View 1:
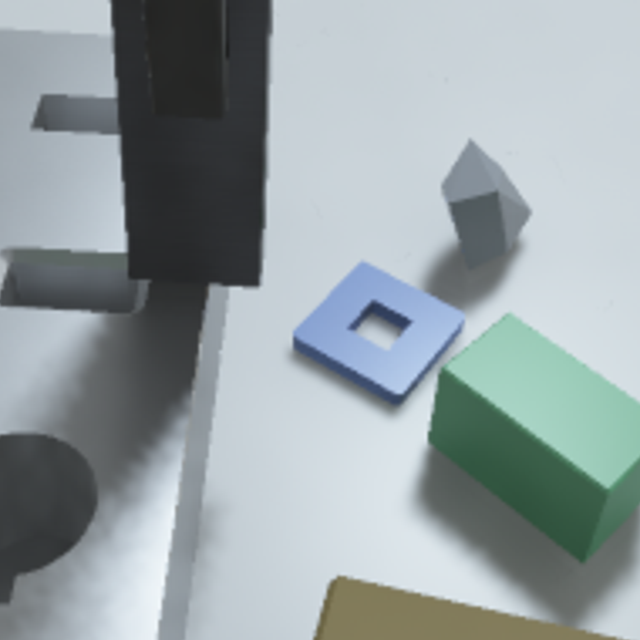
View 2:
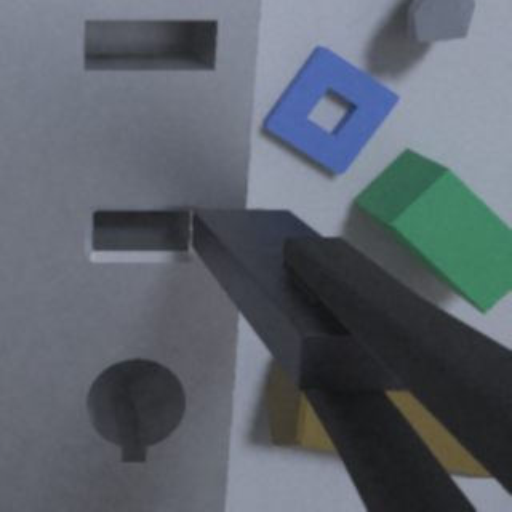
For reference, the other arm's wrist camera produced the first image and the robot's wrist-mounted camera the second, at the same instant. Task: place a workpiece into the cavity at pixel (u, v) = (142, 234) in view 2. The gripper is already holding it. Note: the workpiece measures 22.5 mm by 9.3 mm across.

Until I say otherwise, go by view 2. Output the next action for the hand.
Swing the workpiece's tail end 2° down in the image, pivoting on its tip. Move the workpiece 0.0220 m left and 0.0026 m down in the image. Then push it straight in.
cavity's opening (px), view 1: (69, 279)
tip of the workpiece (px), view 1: (197, 265)
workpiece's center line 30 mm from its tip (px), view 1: (195, 128)
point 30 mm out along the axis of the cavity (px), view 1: (50, 148)
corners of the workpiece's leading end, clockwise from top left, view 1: (136, 242), (264, 252), (260, 289), (128, 279)
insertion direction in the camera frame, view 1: [-0.05, 0.72, 0.70]
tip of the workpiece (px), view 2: (239, 227)
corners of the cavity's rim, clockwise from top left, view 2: (93, 213), (193, 213), (191, 254), (92, 254)
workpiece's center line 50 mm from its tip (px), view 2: (327, 316)
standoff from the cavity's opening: 0.0028 m
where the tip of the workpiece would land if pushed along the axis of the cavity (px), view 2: (236, 223)
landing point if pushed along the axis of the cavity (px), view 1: (197, 276)
